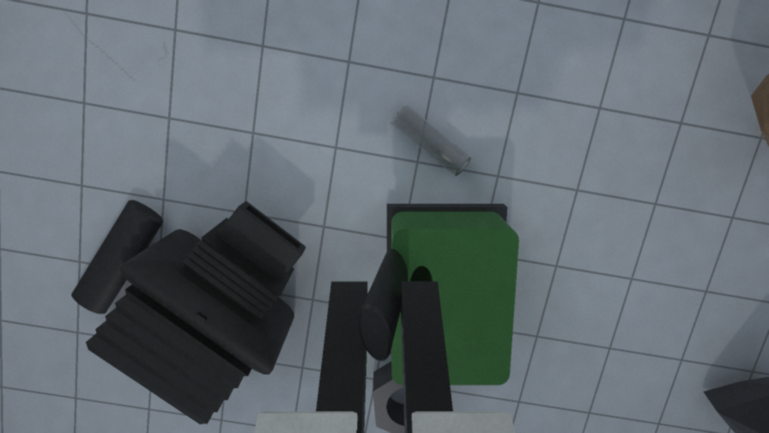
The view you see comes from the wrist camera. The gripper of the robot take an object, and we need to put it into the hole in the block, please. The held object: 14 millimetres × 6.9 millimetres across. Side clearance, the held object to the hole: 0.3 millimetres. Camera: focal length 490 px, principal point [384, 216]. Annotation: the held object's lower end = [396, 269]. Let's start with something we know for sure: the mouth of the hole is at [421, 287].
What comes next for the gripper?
Tilt the object's back end 7° right and 2° farther from the camera, pivoting on its leading end. Twist it 14° clockwise, as seen from its back end. Shift the object 7.0 mm right and 7.3 mm farther from the camera. Then guide it straight in.
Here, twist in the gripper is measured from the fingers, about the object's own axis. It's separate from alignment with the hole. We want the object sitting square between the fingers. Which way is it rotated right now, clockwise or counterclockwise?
Right now it's rotated counterclockwise, by 14°.
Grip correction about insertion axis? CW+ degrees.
+14°
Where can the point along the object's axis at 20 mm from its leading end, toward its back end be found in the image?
[388, 293]
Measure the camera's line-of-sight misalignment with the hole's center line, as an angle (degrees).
23
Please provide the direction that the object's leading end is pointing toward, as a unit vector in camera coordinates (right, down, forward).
[0.13, -0.22, 0.97]
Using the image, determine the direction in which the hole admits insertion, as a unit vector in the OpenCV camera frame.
[0.00, -0.24, 0.97]
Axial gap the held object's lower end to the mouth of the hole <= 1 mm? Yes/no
Yes
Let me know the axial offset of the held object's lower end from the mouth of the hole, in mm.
0.6
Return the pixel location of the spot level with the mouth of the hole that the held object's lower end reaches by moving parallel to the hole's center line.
[396, 268]
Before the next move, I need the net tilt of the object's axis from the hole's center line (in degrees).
8
